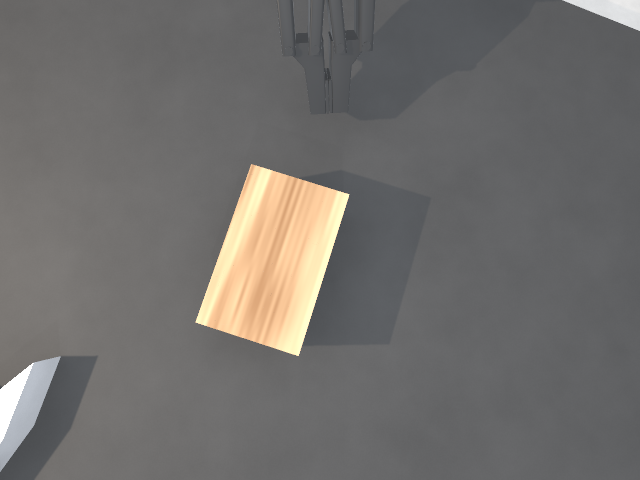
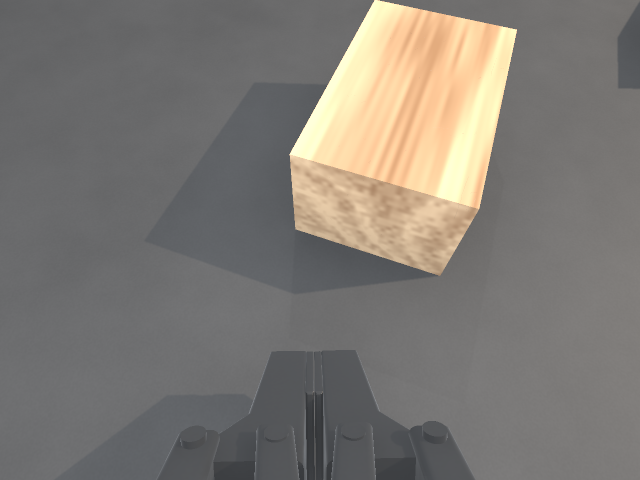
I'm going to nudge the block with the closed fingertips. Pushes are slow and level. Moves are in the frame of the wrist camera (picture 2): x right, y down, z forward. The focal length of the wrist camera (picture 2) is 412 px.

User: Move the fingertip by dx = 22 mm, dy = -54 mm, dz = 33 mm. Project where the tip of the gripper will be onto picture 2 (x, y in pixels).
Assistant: (377, 206)

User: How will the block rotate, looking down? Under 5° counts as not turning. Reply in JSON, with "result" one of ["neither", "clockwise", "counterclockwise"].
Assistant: {"result": "neither"}

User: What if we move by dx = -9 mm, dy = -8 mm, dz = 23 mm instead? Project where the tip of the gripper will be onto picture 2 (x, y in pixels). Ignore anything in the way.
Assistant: (287, 341)

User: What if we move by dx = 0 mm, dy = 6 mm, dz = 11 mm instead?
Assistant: (314, 396)
